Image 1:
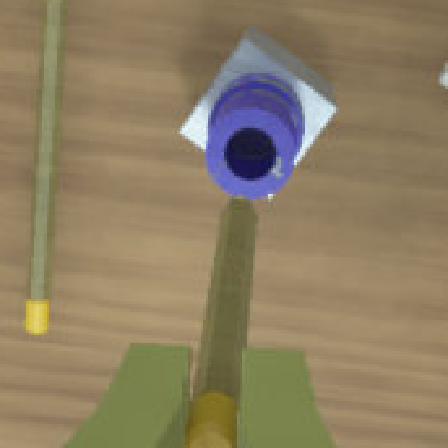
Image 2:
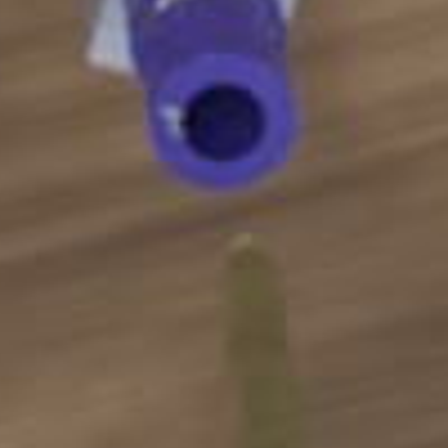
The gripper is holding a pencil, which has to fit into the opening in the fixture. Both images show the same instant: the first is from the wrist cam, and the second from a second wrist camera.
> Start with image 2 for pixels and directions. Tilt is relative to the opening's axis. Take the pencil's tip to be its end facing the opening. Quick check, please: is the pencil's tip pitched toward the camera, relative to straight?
No

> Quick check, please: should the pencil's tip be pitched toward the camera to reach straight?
Yes

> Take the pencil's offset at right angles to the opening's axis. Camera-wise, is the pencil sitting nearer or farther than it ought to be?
nearer

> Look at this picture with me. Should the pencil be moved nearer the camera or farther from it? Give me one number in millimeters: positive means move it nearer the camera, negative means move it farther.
-1.9 mm
